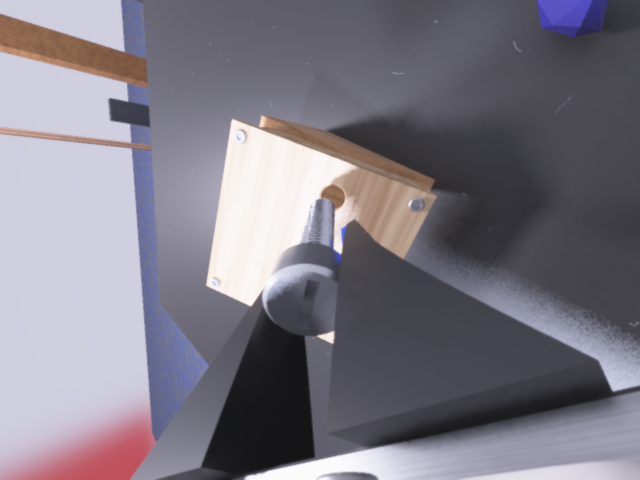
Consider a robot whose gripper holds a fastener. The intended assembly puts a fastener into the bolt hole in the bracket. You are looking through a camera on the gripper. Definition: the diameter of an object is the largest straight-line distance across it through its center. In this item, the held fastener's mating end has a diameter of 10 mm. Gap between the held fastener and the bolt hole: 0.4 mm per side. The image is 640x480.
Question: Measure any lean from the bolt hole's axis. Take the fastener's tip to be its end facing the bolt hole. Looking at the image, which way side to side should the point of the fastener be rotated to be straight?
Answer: Right
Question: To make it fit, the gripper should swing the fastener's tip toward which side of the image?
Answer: Right
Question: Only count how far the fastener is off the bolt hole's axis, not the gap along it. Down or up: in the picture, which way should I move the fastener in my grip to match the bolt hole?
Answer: up
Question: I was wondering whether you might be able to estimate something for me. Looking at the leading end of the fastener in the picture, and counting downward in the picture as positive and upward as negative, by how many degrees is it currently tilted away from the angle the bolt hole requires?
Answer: -5°
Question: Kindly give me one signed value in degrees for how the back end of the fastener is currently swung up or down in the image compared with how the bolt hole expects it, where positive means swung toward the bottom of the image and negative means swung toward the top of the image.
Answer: +5°
